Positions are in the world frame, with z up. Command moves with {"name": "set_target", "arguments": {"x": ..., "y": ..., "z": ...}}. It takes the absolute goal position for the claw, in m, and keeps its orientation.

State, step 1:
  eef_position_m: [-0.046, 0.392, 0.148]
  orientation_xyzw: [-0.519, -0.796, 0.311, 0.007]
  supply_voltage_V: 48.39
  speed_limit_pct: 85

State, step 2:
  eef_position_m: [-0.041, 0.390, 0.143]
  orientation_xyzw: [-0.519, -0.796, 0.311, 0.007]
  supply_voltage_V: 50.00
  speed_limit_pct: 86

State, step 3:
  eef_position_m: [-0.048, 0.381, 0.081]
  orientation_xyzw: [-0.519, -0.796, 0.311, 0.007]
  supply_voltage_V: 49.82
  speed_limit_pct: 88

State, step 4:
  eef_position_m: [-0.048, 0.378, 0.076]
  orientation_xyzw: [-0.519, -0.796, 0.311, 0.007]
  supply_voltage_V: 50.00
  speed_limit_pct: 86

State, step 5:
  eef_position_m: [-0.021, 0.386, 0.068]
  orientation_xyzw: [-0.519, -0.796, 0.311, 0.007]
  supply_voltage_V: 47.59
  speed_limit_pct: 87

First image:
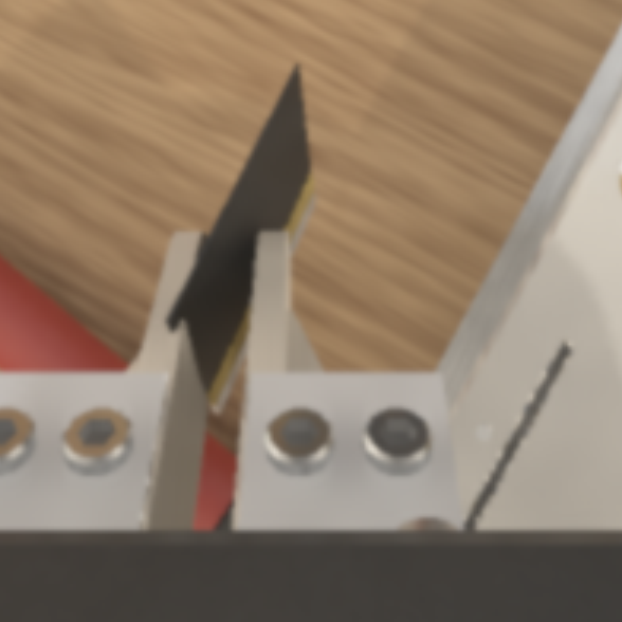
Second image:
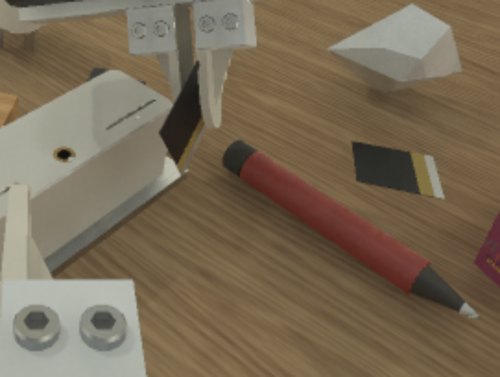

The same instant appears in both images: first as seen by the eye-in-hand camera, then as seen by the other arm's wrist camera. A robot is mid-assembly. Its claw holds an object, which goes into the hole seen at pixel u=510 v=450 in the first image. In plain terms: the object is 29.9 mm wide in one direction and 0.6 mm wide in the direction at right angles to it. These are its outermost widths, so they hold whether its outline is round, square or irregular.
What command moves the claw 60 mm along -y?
{"name": "set_target", "arguments": {"x": -0.021, "y": 0.326, "z": 0.068}}
